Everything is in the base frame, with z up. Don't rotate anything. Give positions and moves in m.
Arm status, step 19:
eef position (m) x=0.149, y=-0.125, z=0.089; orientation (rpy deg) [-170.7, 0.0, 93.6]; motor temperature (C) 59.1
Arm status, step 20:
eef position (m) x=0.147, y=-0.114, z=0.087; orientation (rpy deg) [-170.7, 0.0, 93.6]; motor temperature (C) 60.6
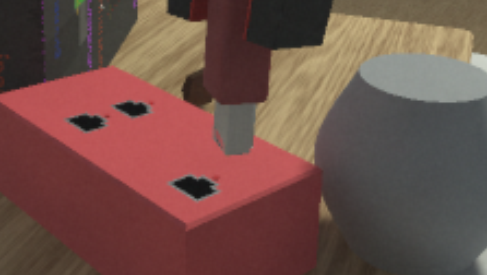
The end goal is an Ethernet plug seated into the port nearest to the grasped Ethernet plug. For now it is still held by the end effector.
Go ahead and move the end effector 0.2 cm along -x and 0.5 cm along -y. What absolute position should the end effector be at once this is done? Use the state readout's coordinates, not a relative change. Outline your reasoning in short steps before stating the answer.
Now at x=0.147, y=-0.114, z=0.087
Move by x=-0.002, y=-0.005, z=0.000
x: 0.147 - 0.002 = 0.145
y: -0.114 - 0.005 = -0.119
z: 0.087 + 0.000 = 0.087
So: x=0.145, y=-0.119, z=0.087
